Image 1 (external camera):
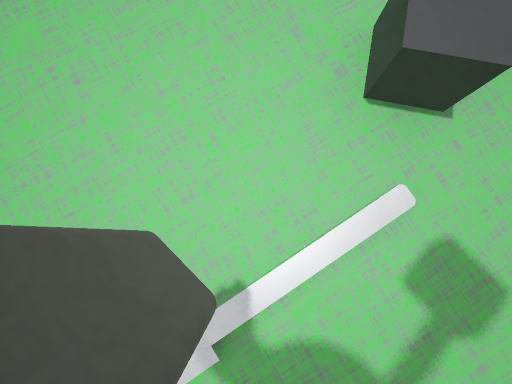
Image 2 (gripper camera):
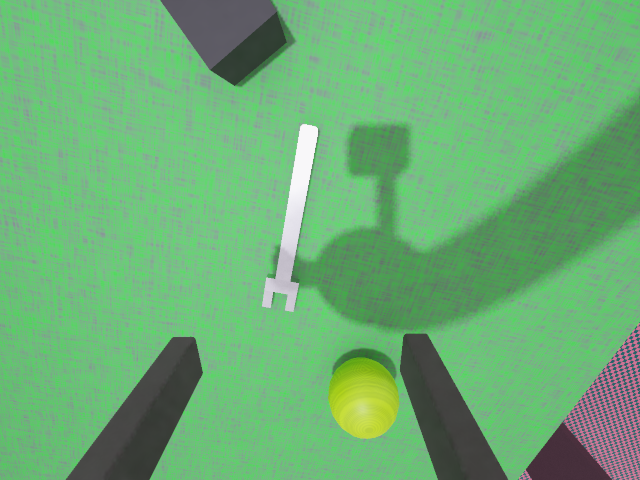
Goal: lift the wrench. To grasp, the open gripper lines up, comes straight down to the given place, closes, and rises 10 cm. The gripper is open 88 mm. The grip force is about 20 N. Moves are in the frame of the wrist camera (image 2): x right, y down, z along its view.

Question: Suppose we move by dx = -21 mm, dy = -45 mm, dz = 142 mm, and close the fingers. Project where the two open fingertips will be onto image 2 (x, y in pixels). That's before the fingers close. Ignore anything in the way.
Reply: (243, 245) and (335, 244)

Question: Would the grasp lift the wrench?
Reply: Yes.

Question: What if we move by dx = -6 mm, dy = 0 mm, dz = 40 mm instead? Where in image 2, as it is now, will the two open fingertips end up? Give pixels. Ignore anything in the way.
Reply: (219, 326) and (370, 324)

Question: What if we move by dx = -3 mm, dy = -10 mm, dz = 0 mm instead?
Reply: (191, 332) and (393, 329)

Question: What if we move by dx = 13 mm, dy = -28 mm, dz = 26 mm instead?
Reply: (246, 282) and (411, 280)

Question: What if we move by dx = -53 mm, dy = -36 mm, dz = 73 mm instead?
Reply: (170, 260) and (295, 258)
